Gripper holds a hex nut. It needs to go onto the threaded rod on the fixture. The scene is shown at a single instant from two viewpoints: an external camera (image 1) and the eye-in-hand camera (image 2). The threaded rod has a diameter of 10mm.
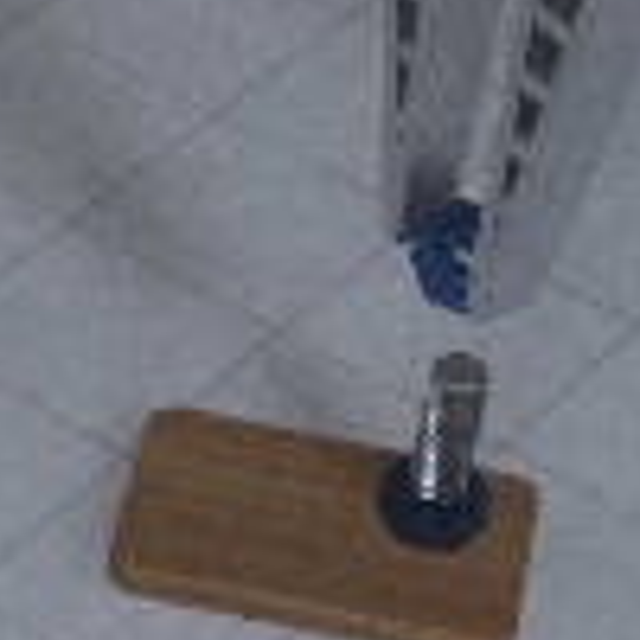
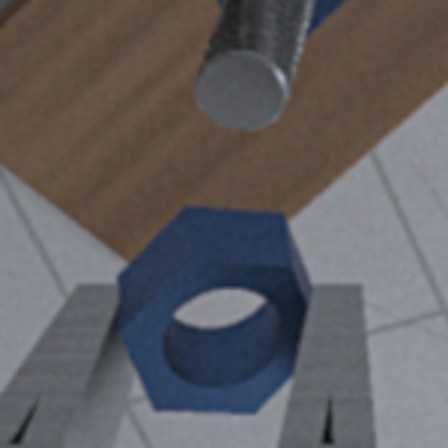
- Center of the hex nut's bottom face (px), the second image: (216, 279)
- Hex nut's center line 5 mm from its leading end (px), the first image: (472, 257)
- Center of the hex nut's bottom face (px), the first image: (462, 277)
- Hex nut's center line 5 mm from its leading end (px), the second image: (220, 314)

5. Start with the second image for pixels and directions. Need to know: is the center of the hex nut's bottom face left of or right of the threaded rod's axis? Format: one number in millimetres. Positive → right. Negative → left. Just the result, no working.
+3.1

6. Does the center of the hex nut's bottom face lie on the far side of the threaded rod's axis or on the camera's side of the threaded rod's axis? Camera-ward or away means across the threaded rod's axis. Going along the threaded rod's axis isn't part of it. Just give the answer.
Far side

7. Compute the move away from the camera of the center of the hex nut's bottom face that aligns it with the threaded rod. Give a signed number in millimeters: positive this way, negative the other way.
-5.0
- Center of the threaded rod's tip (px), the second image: (240, 92)
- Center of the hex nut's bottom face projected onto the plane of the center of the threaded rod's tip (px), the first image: (439, 385)
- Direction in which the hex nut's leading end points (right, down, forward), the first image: [-0.22, 0.58, 0.78]
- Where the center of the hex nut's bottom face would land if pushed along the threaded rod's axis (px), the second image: (257, 139)

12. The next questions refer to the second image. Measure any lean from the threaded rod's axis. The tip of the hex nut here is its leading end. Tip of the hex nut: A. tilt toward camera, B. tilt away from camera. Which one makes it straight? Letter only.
A

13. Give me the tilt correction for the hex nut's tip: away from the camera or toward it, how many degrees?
Toward the camera, 5°
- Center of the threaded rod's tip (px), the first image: (461, 370)
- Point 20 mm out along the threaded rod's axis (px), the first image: (482, 273)
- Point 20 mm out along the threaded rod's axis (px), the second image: (201, 213)
